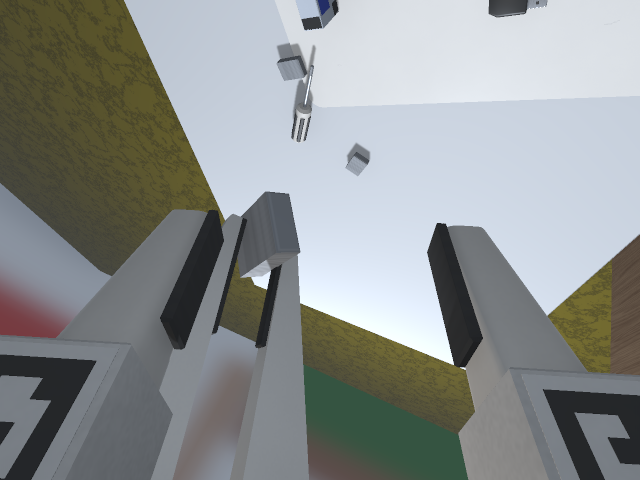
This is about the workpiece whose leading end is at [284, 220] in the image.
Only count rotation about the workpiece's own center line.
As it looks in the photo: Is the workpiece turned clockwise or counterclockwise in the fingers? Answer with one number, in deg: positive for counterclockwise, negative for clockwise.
23
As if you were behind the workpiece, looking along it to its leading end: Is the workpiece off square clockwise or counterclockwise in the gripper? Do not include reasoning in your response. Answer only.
Clockwise
